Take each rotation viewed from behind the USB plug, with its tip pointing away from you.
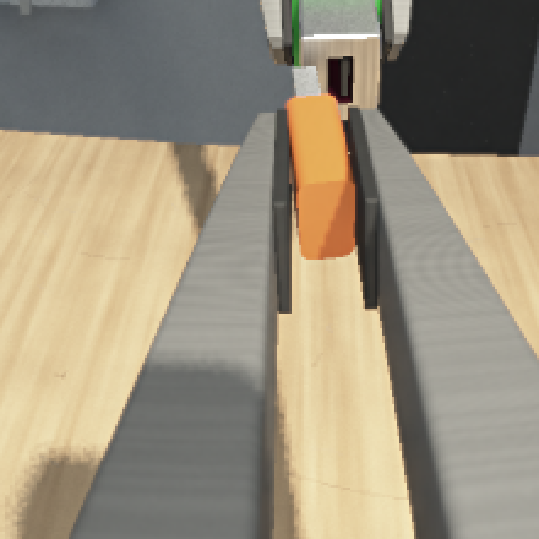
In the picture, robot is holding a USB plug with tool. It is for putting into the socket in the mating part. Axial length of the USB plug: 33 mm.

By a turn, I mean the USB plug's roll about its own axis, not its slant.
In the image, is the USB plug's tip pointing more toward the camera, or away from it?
Away
